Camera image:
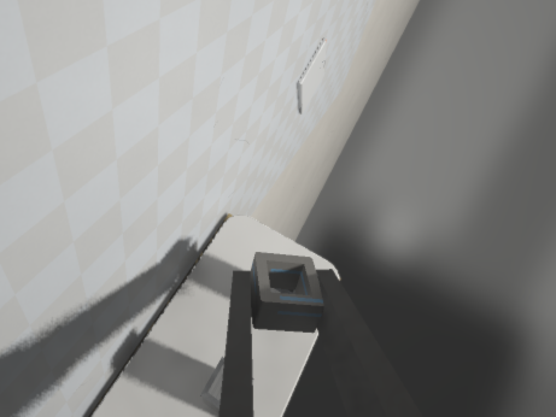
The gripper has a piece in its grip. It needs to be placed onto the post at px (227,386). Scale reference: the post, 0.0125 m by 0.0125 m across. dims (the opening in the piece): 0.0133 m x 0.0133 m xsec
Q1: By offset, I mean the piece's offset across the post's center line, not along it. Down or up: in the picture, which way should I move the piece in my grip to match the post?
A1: down
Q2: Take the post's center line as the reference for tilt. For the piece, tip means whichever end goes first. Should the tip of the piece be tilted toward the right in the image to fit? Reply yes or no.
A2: yes
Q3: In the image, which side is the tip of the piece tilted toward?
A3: Left
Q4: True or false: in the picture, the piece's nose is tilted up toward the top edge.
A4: False
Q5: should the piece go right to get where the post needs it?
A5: no
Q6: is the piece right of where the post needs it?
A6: yes
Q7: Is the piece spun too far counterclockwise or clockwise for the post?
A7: Counterclockwise
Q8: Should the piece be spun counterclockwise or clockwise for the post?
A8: Clockwise
